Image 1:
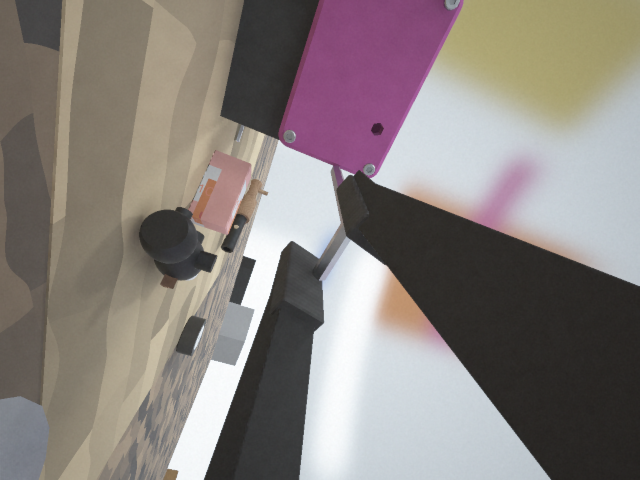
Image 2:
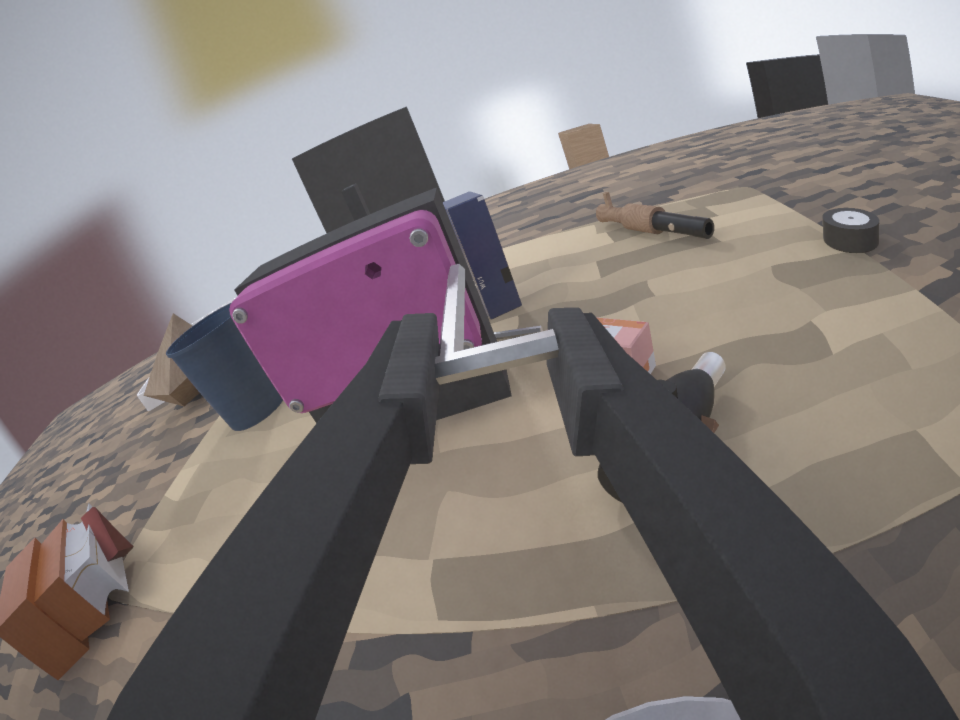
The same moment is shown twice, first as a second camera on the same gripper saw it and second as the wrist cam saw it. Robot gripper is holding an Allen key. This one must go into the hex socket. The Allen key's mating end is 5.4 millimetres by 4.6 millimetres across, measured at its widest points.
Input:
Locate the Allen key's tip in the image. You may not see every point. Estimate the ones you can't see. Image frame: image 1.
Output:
[335, 170]
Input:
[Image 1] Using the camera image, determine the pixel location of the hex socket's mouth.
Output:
[377, 129]
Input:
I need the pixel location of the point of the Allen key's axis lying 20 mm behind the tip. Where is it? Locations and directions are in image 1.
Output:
[339, 183]
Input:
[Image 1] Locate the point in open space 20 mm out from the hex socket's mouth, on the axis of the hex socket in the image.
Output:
[385, 137]
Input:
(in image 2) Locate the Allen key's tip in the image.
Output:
[456, 271]
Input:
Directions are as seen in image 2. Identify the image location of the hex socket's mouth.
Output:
[373, 270]
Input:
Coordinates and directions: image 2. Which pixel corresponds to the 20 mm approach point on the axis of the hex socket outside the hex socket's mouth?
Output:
[361, 295]
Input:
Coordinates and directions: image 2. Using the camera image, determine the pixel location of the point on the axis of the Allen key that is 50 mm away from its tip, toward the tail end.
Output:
[451, 345]
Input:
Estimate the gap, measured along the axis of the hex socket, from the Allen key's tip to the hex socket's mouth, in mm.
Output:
0.2 mm
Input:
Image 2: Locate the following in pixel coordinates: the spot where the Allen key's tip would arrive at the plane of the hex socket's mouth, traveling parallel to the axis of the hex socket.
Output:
[456, 271]
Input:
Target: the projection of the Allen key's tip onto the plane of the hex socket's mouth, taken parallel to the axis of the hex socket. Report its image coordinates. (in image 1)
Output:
[335, 170]
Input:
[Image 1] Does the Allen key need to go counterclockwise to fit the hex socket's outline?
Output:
Yes
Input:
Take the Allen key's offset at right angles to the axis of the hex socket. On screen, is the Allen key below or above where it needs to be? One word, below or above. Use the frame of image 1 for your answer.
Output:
below
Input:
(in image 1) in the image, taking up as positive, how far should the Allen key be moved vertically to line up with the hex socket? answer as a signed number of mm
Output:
+18.7 mm
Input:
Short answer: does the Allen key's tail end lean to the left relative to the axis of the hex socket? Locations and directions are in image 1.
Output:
No
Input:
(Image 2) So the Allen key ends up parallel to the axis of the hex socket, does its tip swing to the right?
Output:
No
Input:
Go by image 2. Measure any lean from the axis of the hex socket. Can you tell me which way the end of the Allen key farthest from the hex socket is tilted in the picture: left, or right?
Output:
Left
